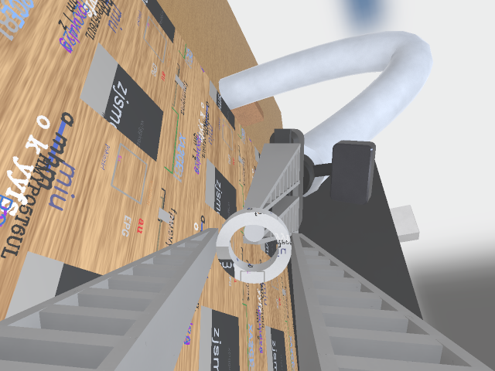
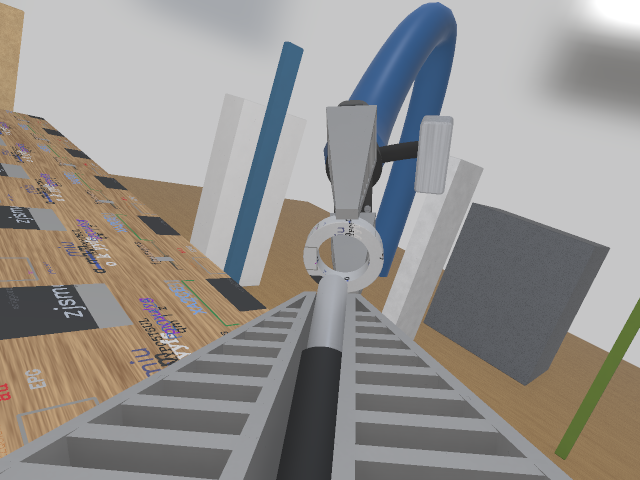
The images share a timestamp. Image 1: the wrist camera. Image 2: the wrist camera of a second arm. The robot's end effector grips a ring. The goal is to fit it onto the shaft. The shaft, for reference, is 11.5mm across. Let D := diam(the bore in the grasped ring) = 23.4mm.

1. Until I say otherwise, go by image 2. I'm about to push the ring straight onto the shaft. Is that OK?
Yes. It's lined up and straight, so guide it straight on.
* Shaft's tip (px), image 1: (254, 232)
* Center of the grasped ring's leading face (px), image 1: (254, 242)
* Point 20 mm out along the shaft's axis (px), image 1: (251, 246)
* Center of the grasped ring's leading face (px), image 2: (342, 259)
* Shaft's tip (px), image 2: (333, 287)
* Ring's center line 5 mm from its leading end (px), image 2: (343, 253)
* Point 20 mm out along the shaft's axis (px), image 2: (335, 263)
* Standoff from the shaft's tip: 21.6 mm
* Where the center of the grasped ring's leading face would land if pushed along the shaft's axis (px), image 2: (340, 284)
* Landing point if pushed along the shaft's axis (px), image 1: (256, 227)
